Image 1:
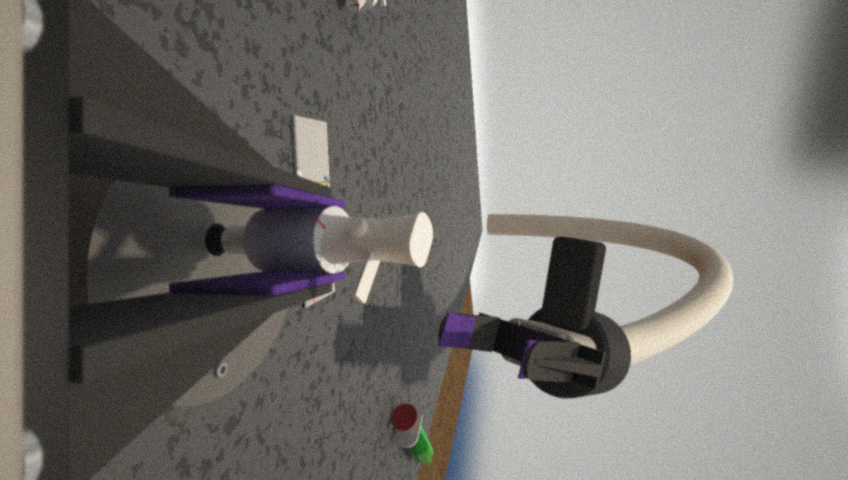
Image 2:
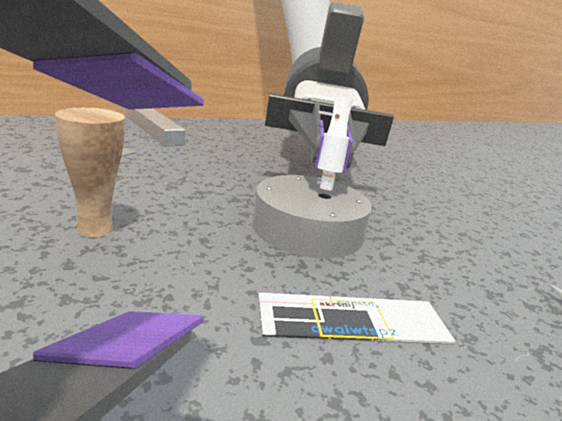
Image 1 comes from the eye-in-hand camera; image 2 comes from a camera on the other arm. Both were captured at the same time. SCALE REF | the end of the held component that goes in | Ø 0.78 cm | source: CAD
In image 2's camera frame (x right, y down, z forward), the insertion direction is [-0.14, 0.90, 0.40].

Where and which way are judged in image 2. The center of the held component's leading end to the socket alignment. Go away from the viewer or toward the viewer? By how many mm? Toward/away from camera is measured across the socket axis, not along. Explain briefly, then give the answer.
Image 2: tip at (326,189), socket at (324,196)
Image 1: tip at (232,240), socket at (217,239)
Let g be the gap along the axis, d the offset away from image 2's camera, and s the offset to the right in image 2
s ≈ 0.0 mm
In image 2 it looks 4.6 mm out along the axis: 0.93 g + 0.36 d = 4.6
In image 1 it looks 3.6 mm out along the axis: 0.76 g - 0.65 d + 0.07 s = 3.6
Solving: g = 4.9 mm, d = 0.2 mm
=> toward, 0.2 mm
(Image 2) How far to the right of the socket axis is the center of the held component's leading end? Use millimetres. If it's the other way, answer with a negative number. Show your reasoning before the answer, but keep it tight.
Tip at (326,189), socket at (324,196)
Gap along the axis ≈ 4.9 mm
Pushed straight in, it lands at (324,196)
Its miss has a component of 0.0 px to the left
Scale that way ≈ 1.6 px/mm
Offset = 0.0 / 1.6 = 0.0 mm
=> 0.0
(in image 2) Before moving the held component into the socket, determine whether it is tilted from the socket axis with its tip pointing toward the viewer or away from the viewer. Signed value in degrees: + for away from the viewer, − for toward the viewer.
-10
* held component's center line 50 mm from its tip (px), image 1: (398,239)
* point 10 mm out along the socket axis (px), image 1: (249,240)
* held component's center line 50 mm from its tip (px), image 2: (342,107)
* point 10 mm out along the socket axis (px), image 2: (327,181)
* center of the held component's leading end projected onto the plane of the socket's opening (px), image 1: (217,239)
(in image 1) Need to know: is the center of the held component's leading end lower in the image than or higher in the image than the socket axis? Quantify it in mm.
0.0 mm
